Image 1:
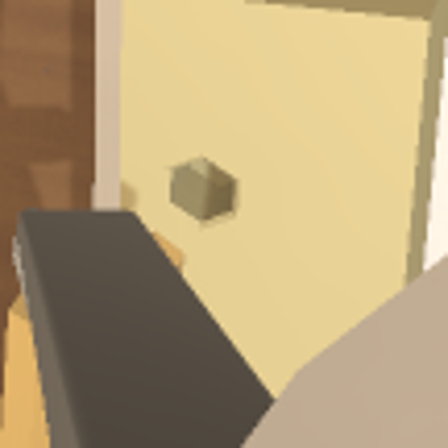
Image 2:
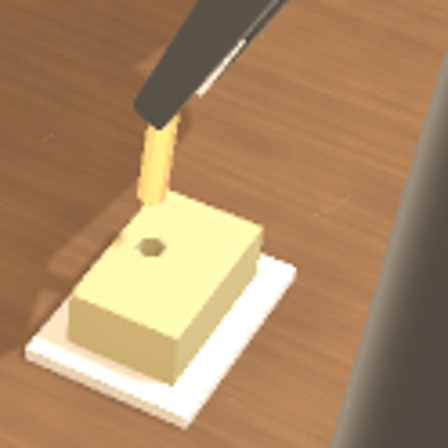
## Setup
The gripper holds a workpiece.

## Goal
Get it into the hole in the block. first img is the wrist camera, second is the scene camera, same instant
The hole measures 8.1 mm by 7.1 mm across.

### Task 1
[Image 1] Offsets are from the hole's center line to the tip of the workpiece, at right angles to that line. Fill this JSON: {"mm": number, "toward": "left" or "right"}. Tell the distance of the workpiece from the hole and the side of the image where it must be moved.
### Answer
{"mm": 1, "toward": "right"}

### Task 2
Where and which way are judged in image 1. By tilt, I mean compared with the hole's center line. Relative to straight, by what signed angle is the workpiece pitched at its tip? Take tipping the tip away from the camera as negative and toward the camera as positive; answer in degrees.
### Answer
-6°

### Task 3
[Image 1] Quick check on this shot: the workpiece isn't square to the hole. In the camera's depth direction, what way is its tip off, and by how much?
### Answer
Away from the camera, 6°

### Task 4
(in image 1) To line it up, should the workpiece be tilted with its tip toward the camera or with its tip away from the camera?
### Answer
Tilt it 6° with its tip toward the camera.
